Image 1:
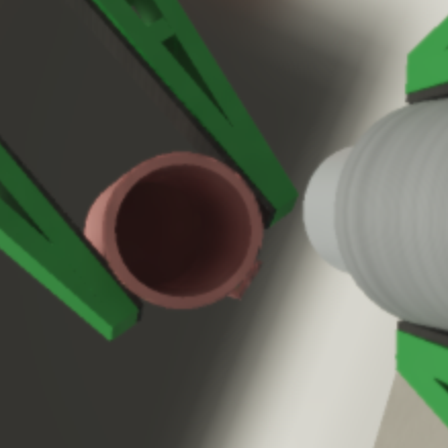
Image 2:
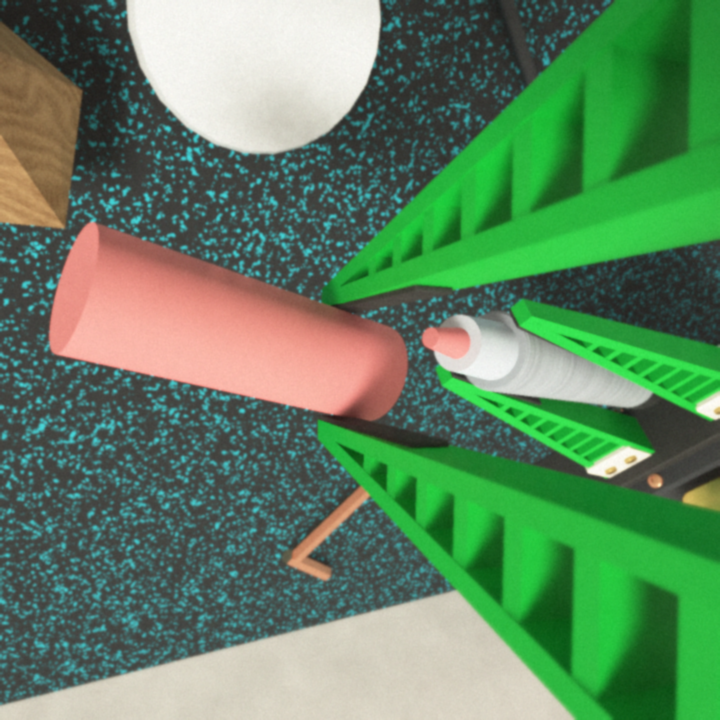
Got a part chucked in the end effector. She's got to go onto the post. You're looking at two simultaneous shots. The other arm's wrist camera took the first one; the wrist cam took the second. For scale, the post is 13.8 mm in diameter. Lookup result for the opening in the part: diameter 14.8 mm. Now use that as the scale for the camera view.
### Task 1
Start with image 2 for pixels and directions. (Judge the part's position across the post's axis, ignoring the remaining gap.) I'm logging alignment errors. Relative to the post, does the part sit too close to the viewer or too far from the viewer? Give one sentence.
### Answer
It sits too close to the viewer.

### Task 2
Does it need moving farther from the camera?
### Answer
Yes.

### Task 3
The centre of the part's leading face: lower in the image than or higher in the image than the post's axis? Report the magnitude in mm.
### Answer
lower, 8.5 mm

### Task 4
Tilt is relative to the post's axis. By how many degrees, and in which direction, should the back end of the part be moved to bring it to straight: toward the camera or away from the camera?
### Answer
8.4°, toward the camera

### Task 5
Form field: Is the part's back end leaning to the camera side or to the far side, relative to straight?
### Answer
The back end leans 8.4° to the far side.

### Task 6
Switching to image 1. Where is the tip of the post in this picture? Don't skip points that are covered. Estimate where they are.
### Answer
[325, 209]

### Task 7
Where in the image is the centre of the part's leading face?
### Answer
[184, 230]

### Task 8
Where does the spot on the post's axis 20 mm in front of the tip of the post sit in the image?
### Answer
[258, 206]

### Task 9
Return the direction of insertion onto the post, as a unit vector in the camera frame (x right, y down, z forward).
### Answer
[0.51, 0.03, -0.86]

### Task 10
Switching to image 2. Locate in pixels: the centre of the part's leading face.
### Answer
[374, 373]

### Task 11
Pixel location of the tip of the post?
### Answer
[430, 337]

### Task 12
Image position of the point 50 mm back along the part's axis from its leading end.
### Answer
[87, 291]

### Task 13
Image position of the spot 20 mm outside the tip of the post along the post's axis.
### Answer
[364, 323]

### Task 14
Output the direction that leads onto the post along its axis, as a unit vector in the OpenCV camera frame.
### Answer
[0.68, 0.10, 0.72]

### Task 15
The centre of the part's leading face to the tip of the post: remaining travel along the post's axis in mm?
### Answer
19.2 mm

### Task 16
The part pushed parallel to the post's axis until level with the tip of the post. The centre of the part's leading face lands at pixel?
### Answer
[437, 381]

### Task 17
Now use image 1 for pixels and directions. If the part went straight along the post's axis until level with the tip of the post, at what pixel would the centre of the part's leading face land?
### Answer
[241, 236]

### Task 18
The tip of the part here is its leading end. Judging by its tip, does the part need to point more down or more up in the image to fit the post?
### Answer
down

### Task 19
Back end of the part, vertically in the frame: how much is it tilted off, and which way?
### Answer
1.6°, down
